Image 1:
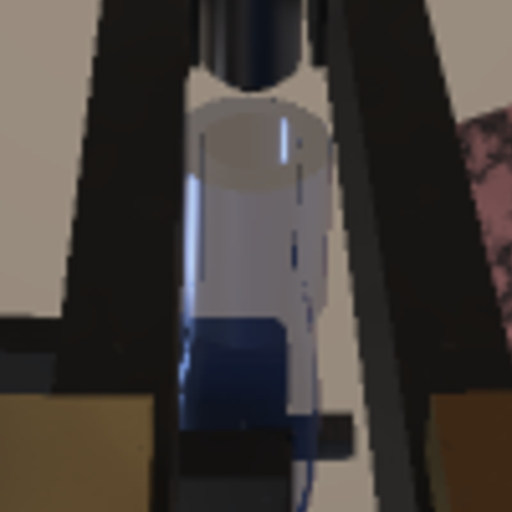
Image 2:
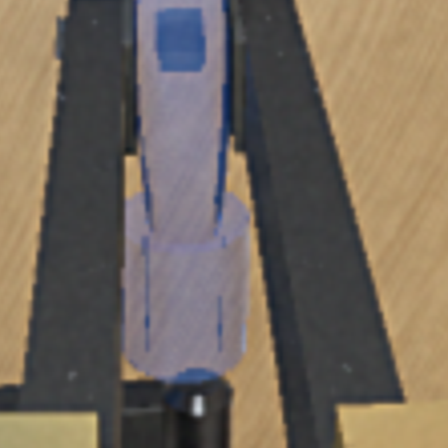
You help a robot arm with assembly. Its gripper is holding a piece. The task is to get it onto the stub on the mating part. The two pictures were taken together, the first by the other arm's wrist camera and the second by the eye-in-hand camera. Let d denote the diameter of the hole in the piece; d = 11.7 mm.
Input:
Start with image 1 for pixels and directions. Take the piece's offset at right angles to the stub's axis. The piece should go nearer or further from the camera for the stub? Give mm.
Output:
Further, 2 mm.
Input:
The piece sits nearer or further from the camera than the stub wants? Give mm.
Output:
Nearer, 2 mm.
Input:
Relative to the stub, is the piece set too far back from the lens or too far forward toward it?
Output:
Too far forward toward the lens, 2 mm.
